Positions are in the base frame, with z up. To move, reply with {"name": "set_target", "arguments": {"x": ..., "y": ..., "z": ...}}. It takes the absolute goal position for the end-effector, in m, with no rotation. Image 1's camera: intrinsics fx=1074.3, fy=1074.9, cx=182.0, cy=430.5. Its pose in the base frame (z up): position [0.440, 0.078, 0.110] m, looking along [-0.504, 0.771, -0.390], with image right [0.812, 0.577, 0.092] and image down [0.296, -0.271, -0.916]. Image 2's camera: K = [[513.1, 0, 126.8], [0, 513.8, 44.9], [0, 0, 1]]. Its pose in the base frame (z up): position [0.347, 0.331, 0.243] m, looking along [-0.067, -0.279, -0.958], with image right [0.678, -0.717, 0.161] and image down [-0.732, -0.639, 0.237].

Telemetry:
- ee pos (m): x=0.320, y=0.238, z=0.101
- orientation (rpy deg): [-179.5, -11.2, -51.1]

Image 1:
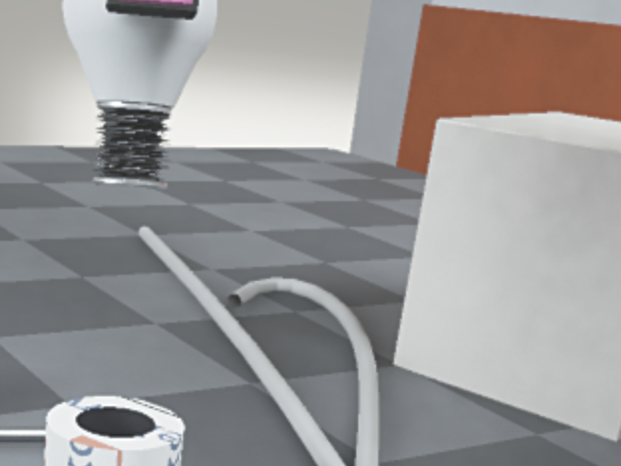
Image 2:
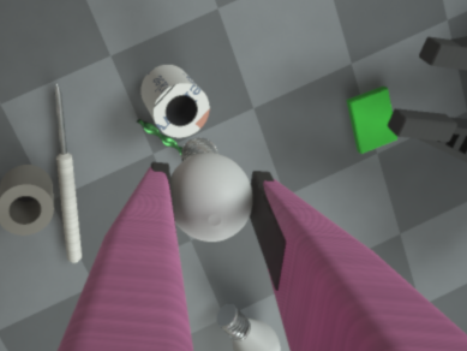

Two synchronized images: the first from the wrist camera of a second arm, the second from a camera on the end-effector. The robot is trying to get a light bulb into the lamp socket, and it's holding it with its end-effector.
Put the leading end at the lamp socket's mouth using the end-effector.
{"name": "set_target", "arguments": {"x": 0.324, "y": 0.234, "z": 0.057}}
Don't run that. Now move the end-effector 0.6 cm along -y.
{"name": "set_target", "arguments": {"x": 0.320, "y": 0.232, "z": 0.101}}
